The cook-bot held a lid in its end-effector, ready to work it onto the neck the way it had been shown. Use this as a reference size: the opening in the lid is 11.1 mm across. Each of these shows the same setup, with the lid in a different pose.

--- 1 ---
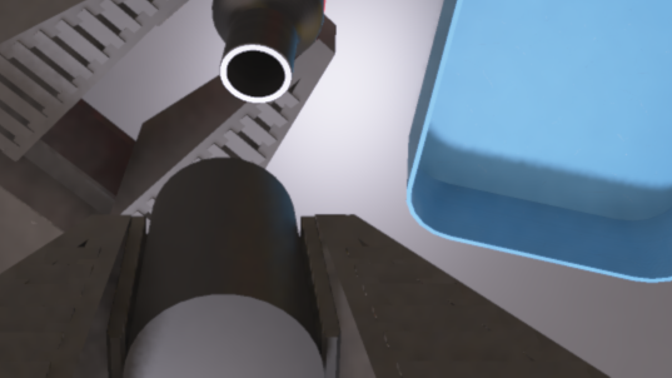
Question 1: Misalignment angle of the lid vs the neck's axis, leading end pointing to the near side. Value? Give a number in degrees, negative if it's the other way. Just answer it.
-19
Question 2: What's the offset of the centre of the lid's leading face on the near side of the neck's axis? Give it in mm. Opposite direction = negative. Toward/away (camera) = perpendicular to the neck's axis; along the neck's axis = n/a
1.7

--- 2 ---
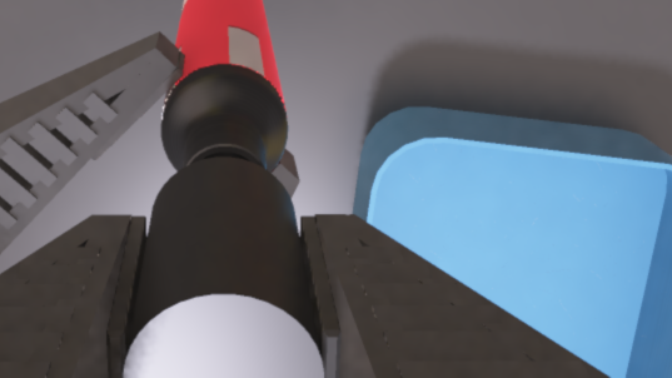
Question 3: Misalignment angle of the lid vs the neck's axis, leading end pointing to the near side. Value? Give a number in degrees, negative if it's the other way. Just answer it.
0
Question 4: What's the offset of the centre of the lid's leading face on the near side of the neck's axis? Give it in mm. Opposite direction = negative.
-0.1

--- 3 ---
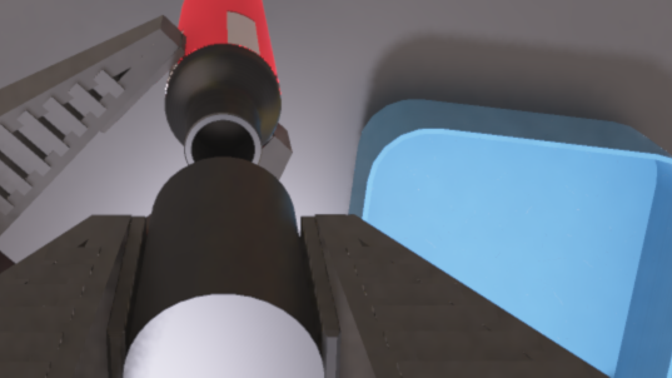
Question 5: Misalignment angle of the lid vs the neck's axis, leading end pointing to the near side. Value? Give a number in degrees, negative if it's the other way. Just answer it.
0
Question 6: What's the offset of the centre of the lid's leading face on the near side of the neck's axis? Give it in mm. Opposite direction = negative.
0.0
